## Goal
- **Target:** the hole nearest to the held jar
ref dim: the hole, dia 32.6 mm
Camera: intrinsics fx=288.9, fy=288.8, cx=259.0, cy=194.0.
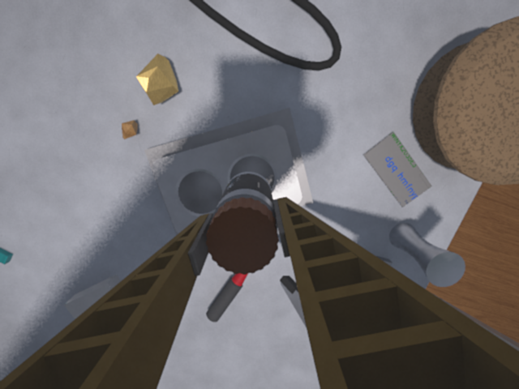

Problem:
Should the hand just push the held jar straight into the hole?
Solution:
Yes. It's lined up and straight, so slide it straight in.
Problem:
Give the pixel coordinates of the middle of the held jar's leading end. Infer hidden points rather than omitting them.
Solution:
(248, 193)
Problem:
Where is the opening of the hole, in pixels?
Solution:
(252, 178)
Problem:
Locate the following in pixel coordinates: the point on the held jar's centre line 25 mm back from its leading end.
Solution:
(247, 206)
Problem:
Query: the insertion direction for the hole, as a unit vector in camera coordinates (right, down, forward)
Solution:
[0.00, -0.25, 0.97]
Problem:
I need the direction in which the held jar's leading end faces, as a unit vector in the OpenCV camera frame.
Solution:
[0.00, -0.24, 0.97]
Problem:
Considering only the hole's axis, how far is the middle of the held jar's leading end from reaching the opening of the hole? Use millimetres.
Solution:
Hard to tell from nearly end-on: roughly 40 to 62 mm. A side view would help.
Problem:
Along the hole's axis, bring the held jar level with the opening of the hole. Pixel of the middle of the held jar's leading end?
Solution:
(251, 175)
